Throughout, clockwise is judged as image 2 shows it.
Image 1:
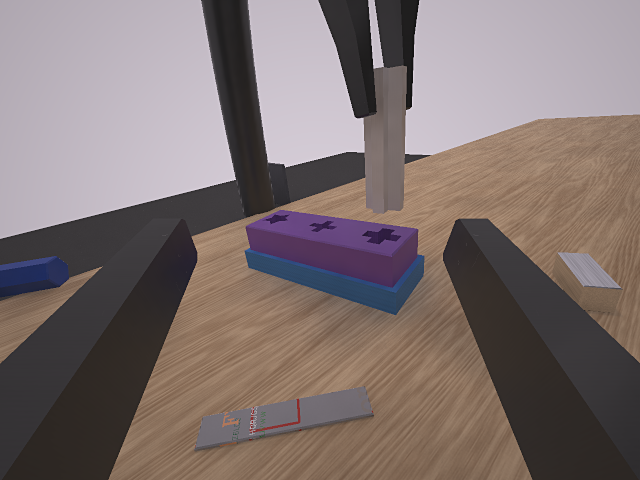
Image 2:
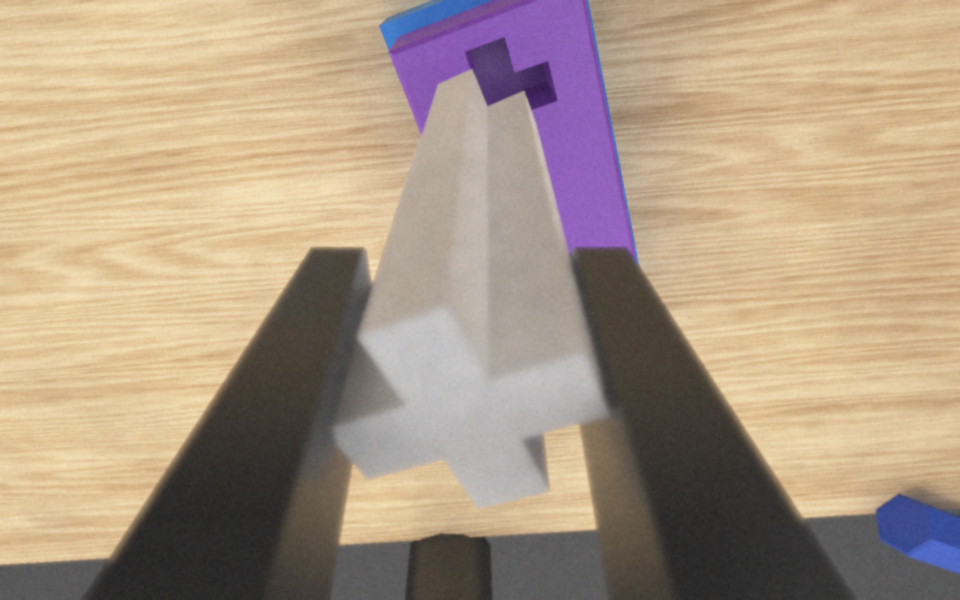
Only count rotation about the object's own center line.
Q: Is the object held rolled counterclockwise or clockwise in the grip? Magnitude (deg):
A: counterclockwise, 24 degrees
